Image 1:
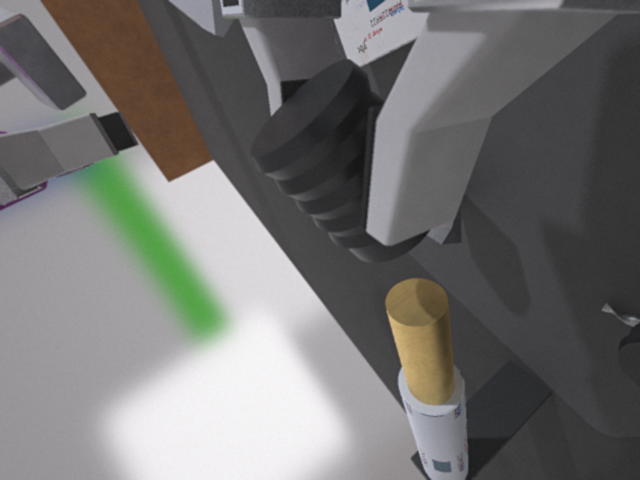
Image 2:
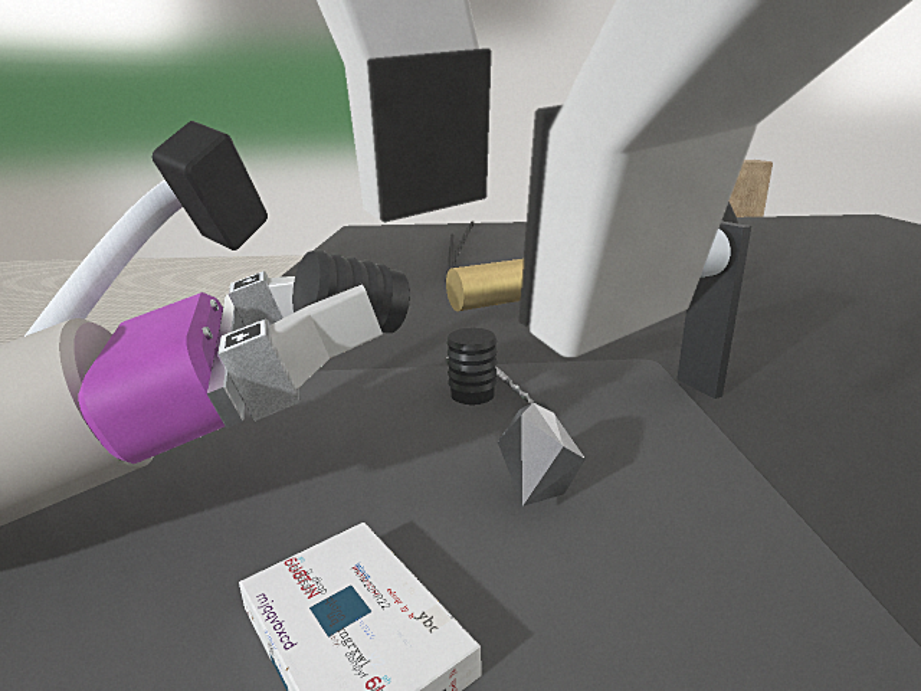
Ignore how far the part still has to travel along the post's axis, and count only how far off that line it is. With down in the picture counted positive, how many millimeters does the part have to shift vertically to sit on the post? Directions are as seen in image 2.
-1.3 mm
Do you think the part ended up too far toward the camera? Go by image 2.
Yes
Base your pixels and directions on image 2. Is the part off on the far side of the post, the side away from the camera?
No
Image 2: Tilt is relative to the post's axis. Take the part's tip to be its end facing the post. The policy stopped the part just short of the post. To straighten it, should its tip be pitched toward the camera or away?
Its tip should be pitched toward the camera.
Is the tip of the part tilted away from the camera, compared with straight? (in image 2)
Yes
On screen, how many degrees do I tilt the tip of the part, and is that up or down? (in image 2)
17°, up
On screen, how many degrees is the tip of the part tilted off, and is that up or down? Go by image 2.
17°, down
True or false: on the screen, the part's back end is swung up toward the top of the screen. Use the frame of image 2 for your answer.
True
